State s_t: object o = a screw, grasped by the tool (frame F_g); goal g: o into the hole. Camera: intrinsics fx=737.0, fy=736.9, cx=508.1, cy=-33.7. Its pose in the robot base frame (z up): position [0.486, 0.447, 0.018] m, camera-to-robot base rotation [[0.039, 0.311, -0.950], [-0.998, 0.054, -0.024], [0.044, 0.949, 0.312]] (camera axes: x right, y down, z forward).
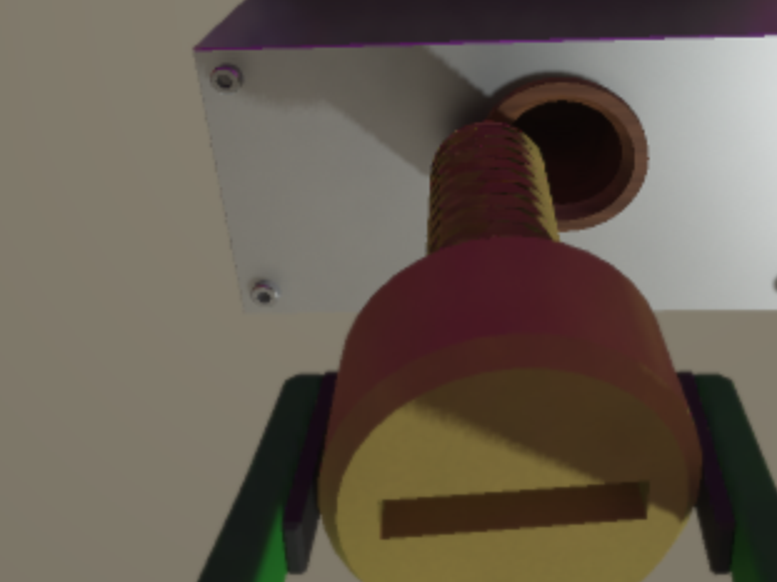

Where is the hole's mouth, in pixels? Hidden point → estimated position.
[562, 160]

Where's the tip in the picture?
[486, 169]

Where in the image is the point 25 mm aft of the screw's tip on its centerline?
[494, 267]

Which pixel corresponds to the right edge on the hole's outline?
[623, 162]

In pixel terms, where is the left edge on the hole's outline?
[501, 157]

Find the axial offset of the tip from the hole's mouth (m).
0.0012

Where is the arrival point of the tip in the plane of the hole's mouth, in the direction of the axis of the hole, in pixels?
[487, 165]

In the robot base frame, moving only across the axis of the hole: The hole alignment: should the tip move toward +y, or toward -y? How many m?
0.0131 m -y

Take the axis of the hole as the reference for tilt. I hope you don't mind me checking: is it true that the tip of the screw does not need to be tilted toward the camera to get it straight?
No

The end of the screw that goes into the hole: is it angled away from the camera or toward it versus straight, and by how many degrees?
Away from the camera, 1.7°

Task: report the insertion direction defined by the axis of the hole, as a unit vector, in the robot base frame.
[-1.00, -0.08, 0.00]

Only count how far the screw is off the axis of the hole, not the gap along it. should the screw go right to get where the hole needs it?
yes

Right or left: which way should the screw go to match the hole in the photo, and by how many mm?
Right, 13.1 mm

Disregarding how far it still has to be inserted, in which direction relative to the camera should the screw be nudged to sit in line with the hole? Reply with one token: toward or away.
toward

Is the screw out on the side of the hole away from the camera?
Yes

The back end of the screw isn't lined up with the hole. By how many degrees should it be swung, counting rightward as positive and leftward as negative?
-6.4°

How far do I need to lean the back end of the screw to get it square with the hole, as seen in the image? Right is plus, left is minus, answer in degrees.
-6.4°

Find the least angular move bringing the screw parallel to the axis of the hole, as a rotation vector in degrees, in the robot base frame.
[0, -1, 7]

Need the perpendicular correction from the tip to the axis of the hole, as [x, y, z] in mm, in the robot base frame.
[1.0, -13.1, -0.9]

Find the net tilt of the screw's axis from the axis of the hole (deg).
6.6
